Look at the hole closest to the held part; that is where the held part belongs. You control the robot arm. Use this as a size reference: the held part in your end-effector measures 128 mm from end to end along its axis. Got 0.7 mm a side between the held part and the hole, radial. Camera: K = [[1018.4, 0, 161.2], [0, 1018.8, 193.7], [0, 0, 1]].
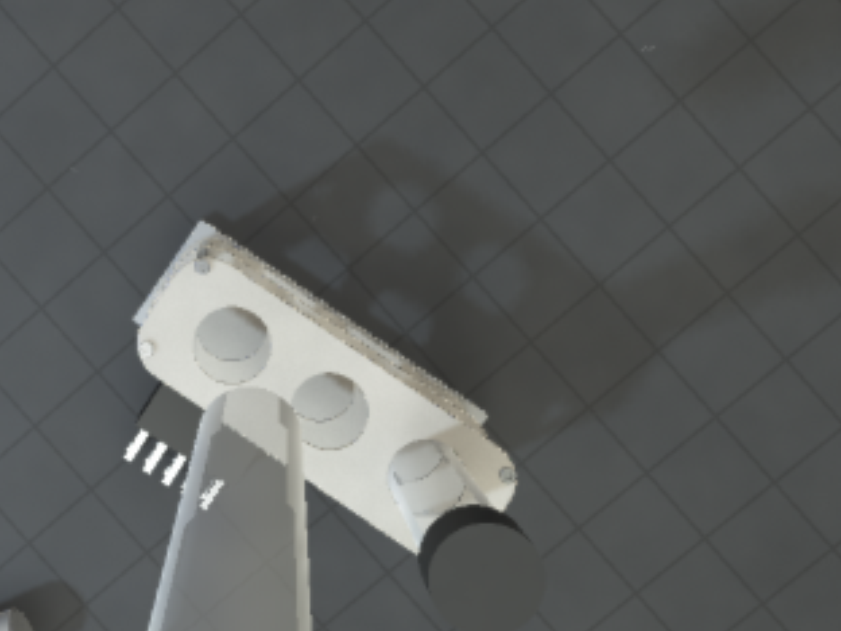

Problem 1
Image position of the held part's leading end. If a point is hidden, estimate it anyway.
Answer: [250, 435]
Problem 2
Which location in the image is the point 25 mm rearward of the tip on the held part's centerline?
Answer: [245, 478]
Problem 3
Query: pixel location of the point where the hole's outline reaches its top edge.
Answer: [232, 306]
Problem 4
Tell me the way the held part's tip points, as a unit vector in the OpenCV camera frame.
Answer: [0.12, -0.11, 0.99]
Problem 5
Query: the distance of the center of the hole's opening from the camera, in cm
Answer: 31.3 cm
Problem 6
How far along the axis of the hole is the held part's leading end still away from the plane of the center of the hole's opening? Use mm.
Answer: Can't tell exactly when looking along the axis: about 69 to 102 mm. A look from the side would settle it.
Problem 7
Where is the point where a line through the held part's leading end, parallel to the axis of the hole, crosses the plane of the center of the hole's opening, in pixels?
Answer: [243, 352]
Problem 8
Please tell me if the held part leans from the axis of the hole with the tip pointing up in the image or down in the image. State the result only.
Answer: up
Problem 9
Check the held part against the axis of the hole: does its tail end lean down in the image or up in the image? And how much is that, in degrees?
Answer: 3 degrees down
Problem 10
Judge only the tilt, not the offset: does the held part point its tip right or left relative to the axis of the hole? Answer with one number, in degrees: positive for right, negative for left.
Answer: 3
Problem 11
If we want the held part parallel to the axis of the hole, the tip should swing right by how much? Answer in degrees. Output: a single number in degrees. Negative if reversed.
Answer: -3
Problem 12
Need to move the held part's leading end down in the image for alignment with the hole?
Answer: no
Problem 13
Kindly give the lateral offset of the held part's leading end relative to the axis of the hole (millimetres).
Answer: 4.0
